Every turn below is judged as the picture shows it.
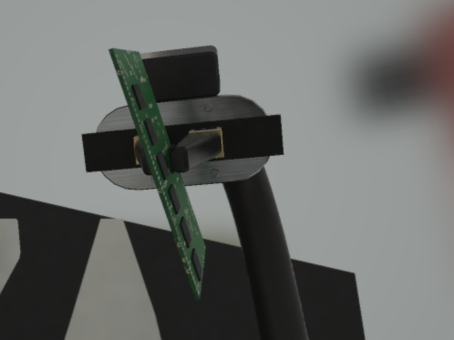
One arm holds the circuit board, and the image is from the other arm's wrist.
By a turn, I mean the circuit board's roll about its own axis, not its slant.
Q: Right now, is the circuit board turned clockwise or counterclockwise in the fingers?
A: counterclockwise
